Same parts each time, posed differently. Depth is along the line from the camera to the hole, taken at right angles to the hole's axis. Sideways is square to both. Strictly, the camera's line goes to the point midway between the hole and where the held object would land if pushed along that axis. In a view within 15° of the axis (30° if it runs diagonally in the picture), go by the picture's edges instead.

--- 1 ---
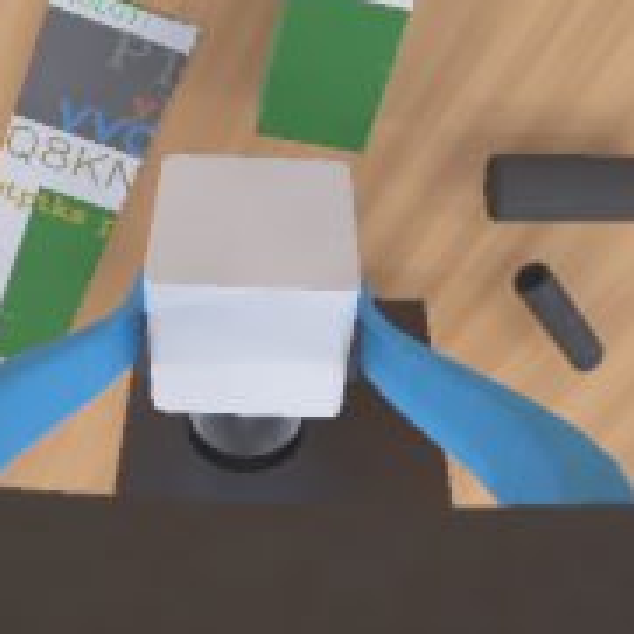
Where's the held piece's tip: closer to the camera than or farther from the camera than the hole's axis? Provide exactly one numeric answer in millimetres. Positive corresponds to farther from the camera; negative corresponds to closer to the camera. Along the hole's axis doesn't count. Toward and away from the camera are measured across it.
0.0

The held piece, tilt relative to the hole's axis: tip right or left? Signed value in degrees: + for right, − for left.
0

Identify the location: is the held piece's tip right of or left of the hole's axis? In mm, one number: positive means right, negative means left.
0.0

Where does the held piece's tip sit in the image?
(246, 413)

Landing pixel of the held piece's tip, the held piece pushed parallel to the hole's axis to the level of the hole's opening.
(245, 424)

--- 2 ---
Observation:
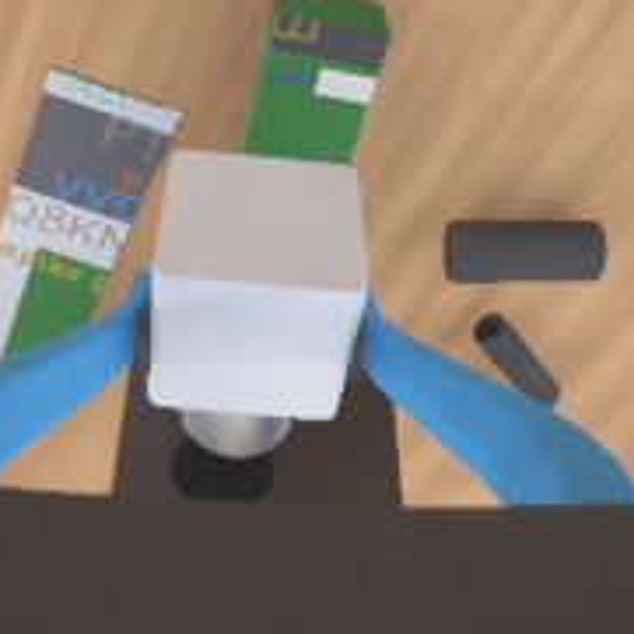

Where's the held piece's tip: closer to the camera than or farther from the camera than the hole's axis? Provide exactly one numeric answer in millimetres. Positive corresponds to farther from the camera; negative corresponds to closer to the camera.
-6.5

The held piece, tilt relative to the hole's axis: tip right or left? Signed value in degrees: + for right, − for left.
-4

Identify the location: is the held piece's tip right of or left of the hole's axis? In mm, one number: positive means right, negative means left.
2.5

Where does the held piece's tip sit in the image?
(235, 414)

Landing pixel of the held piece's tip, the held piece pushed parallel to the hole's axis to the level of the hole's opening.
(233, 490)

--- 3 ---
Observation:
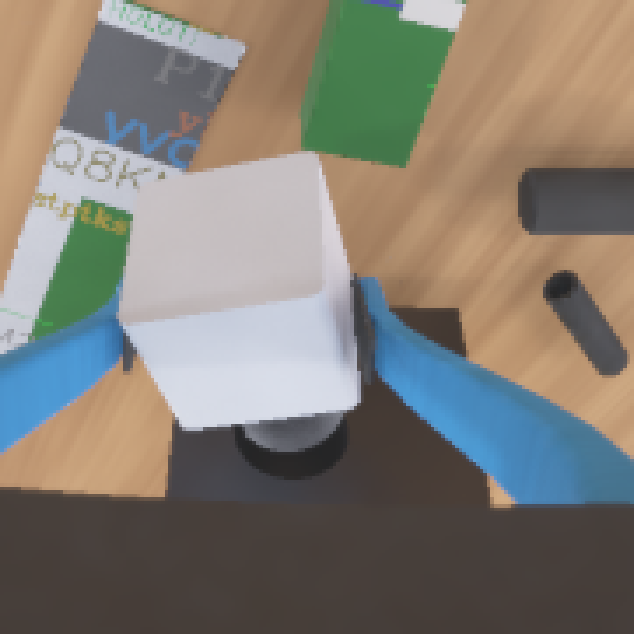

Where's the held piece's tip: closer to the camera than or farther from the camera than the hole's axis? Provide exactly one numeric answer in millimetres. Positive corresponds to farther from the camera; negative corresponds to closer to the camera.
0.1

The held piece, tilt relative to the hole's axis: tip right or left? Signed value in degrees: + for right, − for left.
16

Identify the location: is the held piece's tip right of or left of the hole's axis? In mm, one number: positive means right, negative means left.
0.0

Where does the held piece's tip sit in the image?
(293, 406)

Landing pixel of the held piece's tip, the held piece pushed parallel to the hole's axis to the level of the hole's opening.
(291, 431)

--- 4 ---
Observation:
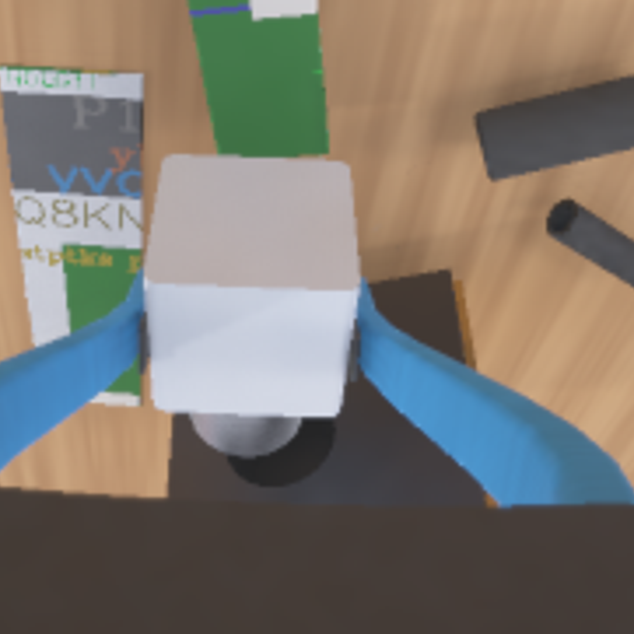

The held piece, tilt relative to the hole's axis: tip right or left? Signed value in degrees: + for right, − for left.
-19

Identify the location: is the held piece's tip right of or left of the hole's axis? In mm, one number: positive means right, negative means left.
-3.9

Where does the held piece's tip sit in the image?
(246, 413)

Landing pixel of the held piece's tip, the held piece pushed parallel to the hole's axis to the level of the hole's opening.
(263, 443)

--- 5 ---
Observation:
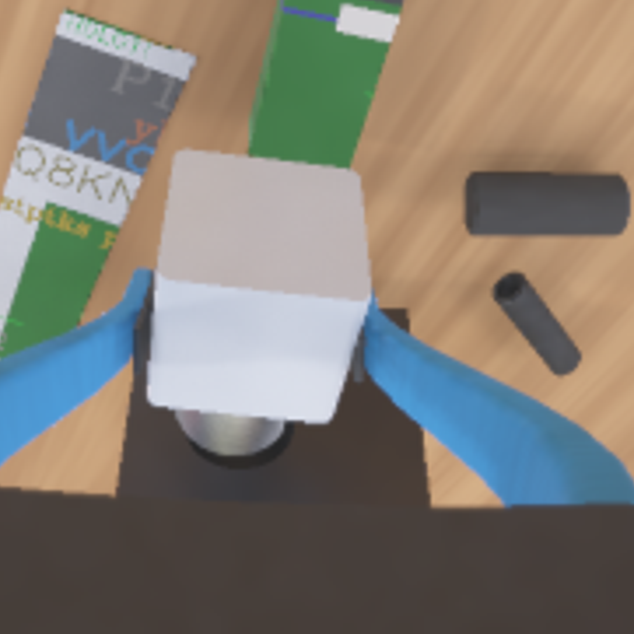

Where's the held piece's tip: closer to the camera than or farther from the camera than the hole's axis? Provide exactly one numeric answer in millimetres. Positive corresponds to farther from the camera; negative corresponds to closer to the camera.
-8.6

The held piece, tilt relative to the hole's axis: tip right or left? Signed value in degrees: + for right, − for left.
-6

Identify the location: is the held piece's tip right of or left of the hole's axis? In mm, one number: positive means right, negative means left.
-1.9

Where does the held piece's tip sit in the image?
(230, 412)

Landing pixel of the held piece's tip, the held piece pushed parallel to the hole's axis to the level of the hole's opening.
(229, 455)

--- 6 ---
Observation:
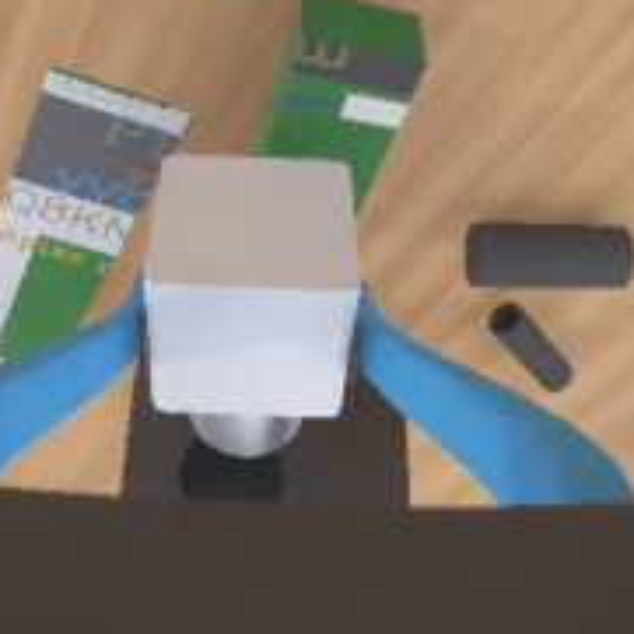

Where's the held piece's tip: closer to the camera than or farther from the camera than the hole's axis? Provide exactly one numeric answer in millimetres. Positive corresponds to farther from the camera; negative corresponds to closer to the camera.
1.4

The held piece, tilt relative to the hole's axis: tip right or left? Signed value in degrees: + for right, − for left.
1

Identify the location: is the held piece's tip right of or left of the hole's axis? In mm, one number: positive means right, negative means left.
2.2

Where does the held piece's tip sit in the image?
(246, 413)

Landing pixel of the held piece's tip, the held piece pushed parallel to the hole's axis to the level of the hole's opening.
(241, 470)

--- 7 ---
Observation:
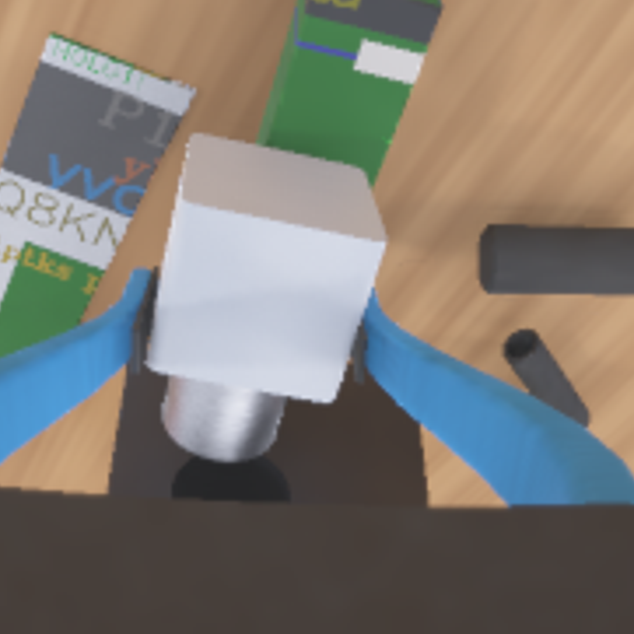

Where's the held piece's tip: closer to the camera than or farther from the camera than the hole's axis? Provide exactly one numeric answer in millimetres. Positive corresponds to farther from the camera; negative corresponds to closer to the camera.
5.9

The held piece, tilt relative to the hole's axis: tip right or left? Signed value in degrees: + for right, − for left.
-9

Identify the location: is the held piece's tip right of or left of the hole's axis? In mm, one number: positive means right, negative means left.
-3.7

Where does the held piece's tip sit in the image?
(217, 426)

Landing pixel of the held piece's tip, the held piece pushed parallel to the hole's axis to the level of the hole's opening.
(214, 470)

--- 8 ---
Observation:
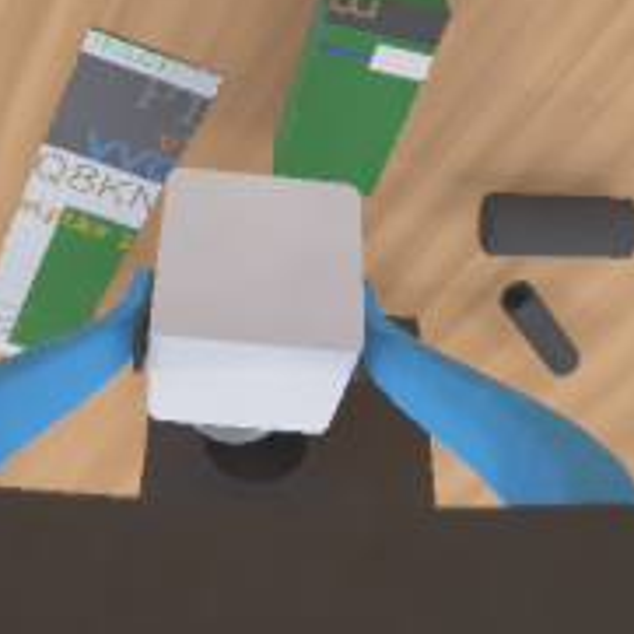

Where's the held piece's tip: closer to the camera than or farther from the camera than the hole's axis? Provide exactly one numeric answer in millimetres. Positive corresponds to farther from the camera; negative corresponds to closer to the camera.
-3.8

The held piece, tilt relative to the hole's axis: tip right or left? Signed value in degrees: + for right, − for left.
-3

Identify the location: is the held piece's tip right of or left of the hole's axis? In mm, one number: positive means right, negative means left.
-6.1

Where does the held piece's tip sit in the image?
(233, 395)

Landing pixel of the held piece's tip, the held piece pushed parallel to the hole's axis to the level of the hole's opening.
(228, 447)
